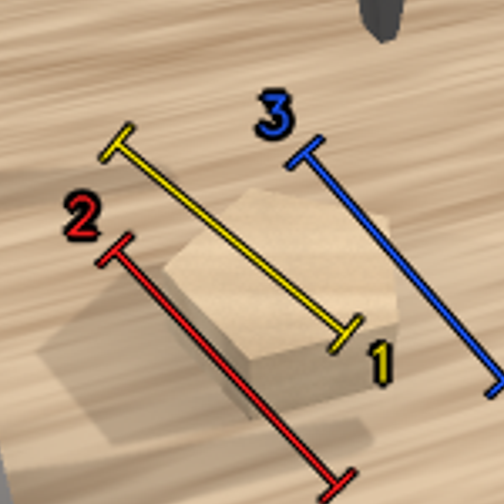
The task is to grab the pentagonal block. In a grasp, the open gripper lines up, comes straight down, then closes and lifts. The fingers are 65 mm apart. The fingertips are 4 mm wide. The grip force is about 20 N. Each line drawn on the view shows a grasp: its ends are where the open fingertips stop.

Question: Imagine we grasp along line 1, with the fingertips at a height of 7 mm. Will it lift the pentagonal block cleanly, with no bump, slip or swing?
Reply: No
